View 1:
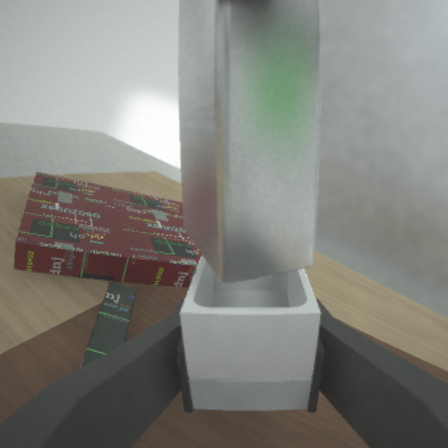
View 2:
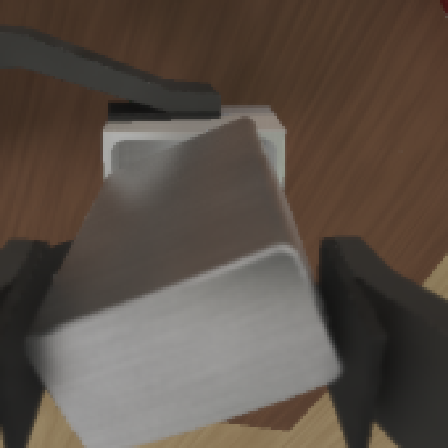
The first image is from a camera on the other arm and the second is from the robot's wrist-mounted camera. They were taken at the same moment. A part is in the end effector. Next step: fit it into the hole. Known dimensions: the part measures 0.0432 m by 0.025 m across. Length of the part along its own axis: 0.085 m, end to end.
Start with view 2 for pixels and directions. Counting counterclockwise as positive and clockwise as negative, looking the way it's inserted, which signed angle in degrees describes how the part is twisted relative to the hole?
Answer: 23.4°

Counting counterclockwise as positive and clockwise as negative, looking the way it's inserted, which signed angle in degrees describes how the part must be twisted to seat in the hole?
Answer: -23.4°

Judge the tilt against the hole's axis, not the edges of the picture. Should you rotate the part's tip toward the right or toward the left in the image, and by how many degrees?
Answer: Toward the left, 2.2°

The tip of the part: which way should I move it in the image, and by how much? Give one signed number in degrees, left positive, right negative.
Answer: 2.2°

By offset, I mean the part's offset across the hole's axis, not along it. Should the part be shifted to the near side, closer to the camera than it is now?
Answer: No

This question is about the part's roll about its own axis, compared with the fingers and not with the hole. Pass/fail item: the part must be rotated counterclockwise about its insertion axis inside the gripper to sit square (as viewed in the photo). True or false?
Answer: False
